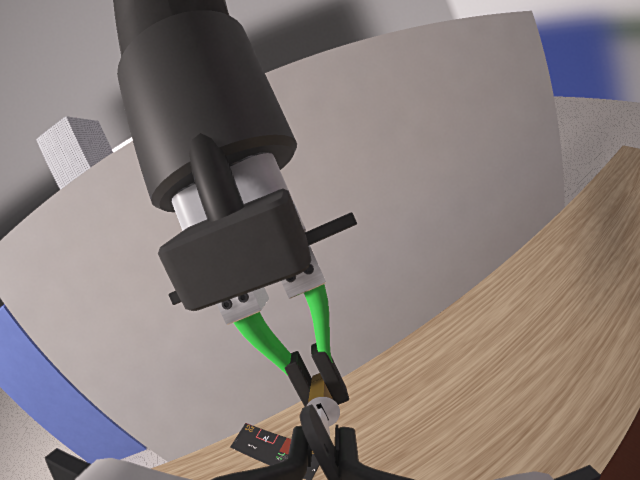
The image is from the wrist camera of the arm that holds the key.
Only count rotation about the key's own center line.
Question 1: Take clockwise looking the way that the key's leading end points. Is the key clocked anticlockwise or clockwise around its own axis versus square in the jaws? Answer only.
Anticlockwise
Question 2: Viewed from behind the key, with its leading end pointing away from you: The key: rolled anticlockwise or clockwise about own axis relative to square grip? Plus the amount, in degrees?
Anticlockwise, 26°
